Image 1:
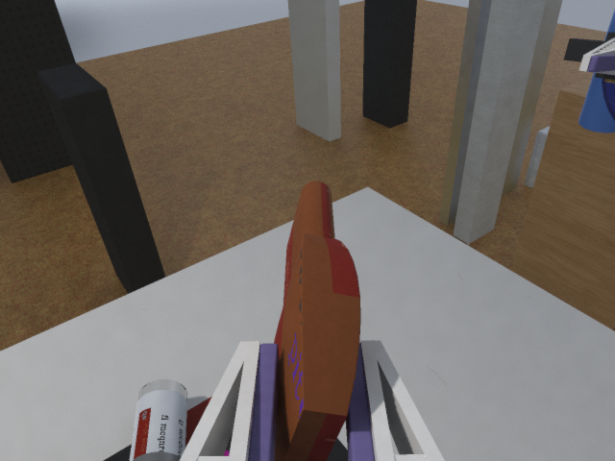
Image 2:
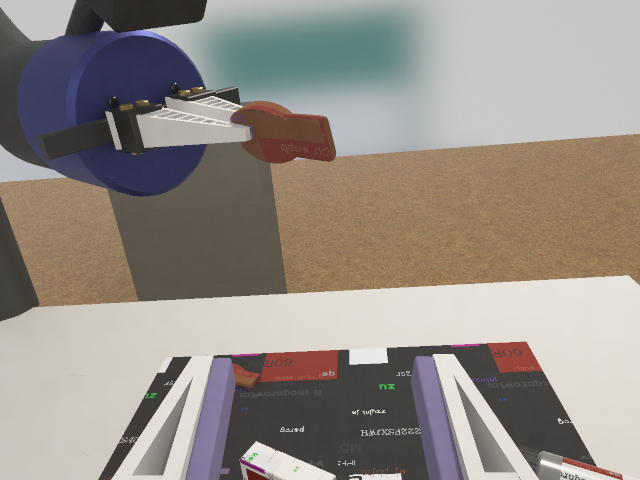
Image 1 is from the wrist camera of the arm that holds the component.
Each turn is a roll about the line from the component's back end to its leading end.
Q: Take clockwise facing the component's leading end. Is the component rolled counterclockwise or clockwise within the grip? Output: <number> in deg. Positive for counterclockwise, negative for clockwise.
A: 14
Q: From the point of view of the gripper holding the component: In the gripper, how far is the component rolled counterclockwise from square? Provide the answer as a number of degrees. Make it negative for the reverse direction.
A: -14
